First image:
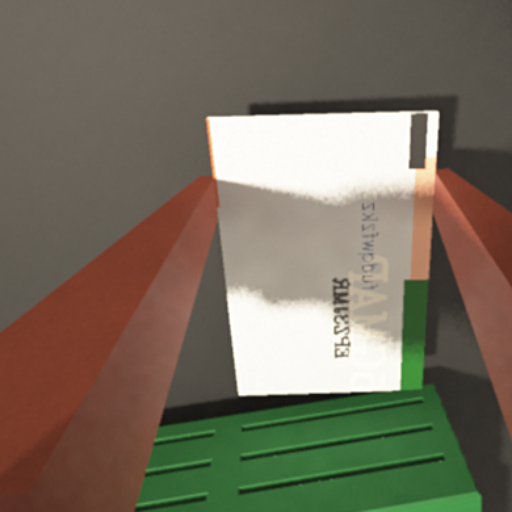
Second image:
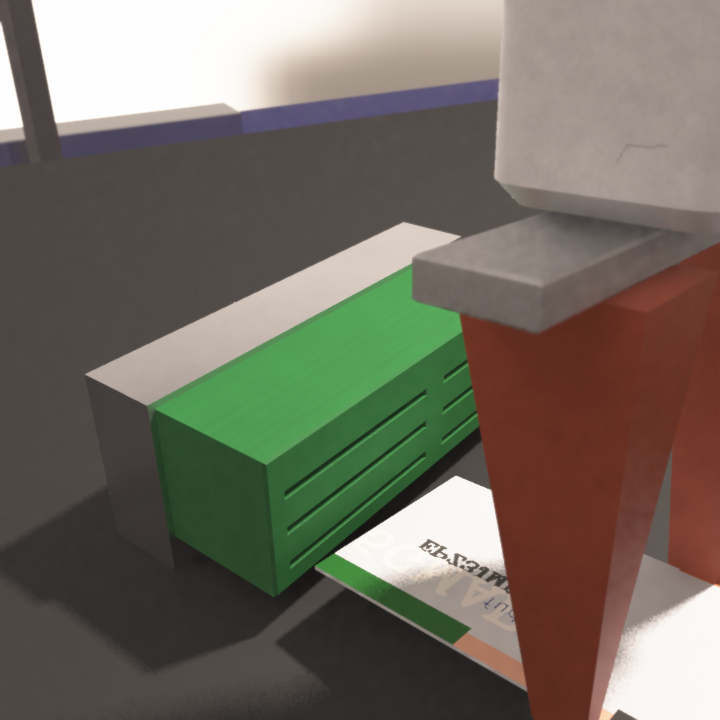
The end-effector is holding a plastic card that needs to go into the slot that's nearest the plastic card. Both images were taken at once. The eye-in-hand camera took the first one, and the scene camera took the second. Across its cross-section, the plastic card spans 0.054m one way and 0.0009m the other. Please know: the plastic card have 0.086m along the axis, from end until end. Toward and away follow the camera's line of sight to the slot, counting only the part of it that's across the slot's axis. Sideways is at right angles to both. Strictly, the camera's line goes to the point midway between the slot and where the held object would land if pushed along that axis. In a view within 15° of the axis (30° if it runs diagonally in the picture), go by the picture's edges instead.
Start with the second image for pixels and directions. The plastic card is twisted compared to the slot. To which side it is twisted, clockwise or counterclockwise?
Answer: Clockwise

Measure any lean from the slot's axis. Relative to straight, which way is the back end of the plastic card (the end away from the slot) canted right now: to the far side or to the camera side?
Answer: Camera side

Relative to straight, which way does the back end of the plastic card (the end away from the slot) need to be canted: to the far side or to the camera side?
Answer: Far side
